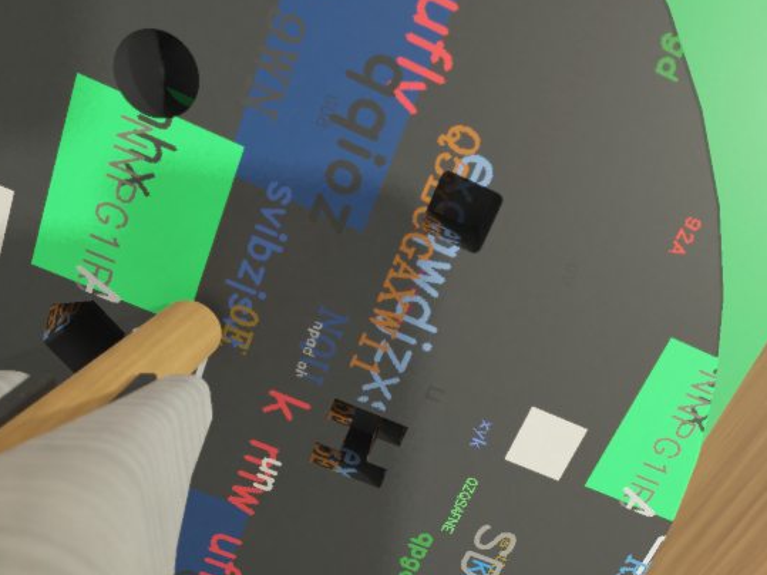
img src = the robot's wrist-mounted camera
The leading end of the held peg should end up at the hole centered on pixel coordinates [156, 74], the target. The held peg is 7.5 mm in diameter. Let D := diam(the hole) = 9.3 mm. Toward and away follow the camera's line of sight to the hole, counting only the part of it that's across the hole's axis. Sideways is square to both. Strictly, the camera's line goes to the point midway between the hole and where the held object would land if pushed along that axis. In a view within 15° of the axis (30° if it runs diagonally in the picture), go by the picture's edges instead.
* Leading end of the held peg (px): (190, 329)
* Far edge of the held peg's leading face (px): (166, 341)
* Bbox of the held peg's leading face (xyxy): [160, 300, 221, 357]
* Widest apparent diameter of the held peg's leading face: 64 px
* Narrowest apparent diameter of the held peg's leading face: 53 px
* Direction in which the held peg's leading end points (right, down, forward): [0.06, -0.38, 0.92]
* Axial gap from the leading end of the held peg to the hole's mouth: 1.4 mm
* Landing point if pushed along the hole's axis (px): (194, 325)
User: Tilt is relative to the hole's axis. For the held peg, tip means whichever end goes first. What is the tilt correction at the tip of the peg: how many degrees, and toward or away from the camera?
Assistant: 3° away from the camera
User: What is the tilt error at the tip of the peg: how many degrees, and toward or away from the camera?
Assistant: 3° toward the camera
